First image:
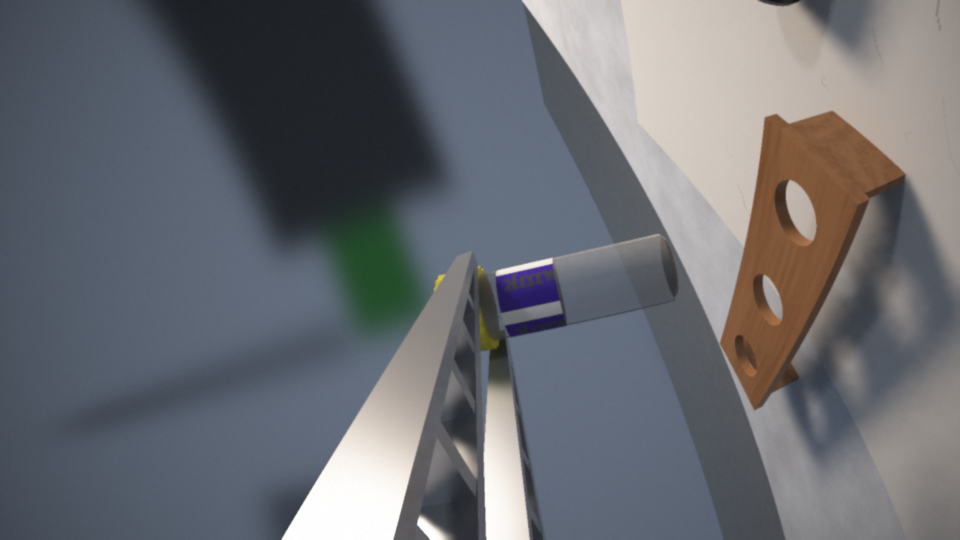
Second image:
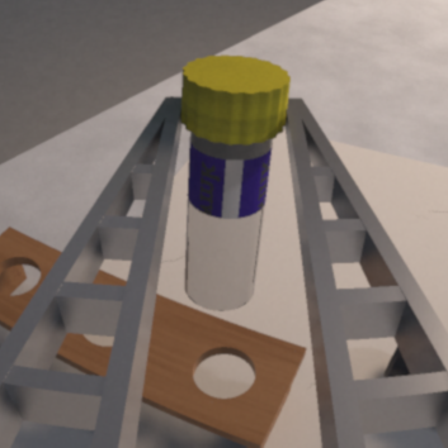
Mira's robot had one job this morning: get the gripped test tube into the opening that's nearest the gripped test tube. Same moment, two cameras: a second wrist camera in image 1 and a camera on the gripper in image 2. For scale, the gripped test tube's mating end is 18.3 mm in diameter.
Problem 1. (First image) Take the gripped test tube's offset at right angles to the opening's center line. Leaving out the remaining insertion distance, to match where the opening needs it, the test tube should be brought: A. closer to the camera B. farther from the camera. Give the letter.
A
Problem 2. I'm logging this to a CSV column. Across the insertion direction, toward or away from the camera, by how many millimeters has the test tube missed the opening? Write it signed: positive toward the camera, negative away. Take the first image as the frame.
-0.9
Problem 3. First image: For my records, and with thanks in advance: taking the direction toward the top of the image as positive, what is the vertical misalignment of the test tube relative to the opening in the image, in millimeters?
-1.0 mm
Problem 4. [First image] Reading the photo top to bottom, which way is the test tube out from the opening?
Toward the bottom
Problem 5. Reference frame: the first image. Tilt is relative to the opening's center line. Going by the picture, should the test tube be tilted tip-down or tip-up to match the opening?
tip-up
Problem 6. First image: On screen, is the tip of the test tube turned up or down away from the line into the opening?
down
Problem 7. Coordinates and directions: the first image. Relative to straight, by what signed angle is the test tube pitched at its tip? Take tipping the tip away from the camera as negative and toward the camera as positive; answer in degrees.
+5°
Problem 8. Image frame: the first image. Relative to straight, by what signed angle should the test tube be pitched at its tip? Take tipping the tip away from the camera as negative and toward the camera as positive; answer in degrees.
-5°
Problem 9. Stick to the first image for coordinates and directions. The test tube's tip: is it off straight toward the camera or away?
Toward, by 5°.
